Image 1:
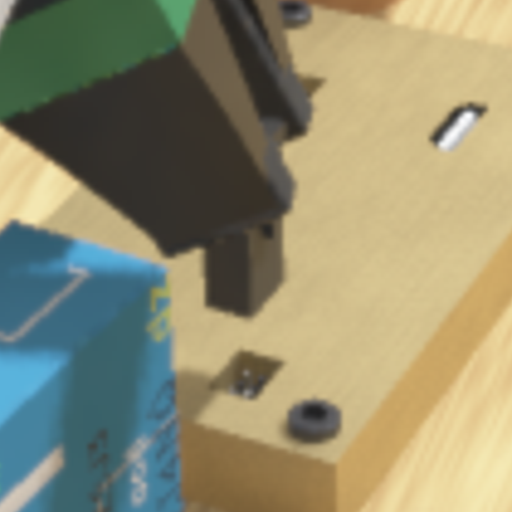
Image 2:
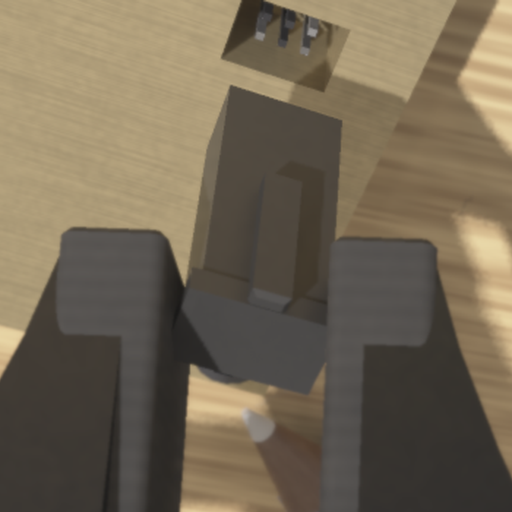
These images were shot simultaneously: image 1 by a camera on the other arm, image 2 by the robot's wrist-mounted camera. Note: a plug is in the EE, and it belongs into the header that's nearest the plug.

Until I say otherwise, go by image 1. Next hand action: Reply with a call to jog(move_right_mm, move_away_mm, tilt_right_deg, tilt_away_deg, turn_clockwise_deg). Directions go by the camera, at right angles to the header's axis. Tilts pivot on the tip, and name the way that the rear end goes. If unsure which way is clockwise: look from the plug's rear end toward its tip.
jog(-0.1, 0.0, 0, 0, 0)
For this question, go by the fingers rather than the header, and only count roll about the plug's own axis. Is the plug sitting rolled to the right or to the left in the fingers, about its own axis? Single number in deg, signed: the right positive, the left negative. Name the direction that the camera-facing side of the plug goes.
-19.2
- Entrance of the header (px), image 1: [246, 374]
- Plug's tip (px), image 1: [245, 297]
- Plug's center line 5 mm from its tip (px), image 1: [243, 263]
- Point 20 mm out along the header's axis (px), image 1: [242, 242]
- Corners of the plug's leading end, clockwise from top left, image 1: [238, 272], [284, 284], [252, 322], [205, 309]
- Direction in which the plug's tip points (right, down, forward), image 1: [0.04, 0.78, 0.62]
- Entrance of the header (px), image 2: [284, 44]
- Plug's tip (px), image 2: [274, 132]
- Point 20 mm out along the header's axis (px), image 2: [266, 200]
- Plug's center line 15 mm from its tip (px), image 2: [259, 263]
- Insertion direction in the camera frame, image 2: [0.02, -0.74, 0.67]
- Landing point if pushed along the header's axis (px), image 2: [284, 43]
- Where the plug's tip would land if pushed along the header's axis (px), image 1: [247, 374]
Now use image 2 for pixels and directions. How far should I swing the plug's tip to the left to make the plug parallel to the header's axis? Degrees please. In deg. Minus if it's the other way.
-0.4
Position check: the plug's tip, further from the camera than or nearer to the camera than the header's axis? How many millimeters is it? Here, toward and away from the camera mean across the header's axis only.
0 mm
